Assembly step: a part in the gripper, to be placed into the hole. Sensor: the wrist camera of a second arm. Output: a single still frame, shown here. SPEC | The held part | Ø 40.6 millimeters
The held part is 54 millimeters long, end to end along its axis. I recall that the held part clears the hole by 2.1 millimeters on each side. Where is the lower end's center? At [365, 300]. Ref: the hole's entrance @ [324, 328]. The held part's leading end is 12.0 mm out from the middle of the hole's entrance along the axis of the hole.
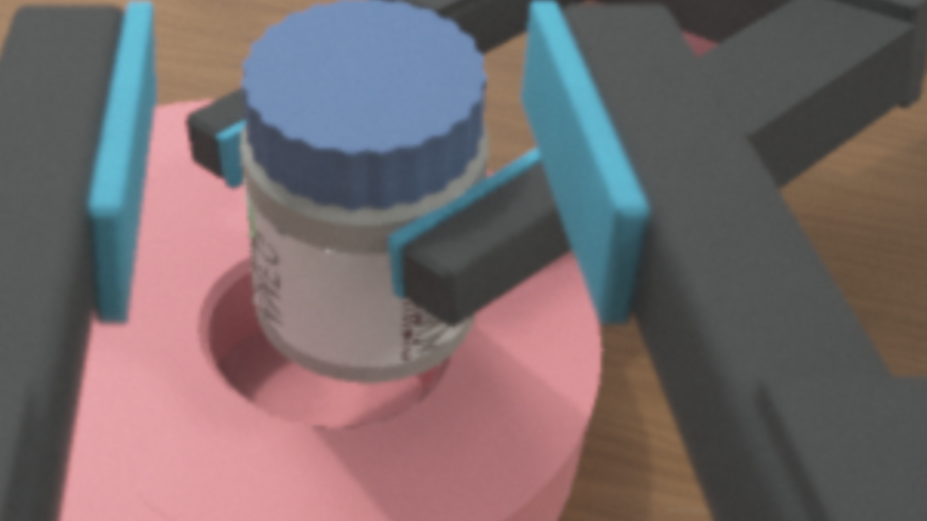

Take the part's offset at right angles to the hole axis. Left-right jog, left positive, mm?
7.0 mm

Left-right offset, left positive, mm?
-7.0 mm

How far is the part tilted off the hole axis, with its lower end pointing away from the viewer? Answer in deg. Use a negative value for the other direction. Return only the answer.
6

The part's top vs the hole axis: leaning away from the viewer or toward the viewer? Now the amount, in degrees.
toward, 6 degrees

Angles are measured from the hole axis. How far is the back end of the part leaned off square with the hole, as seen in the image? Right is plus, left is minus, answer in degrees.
-5°

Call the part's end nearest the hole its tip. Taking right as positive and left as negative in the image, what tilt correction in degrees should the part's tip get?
-5°

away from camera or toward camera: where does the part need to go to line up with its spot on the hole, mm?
away from camera, 3.8 mm

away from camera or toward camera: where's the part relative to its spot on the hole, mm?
toward camera, 3.8 mm
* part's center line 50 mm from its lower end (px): [363, 91]
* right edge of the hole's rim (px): [441, 343]
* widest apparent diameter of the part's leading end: 199 px
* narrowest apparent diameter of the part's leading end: 152 px
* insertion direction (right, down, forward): [-0.04, 0.83, 0.56]
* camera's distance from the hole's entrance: 26.0 cm
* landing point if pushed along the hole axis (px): [359, 347]
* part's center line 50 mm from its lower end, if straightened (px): [393, 75]
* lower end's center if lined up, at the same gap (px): [329, 281]
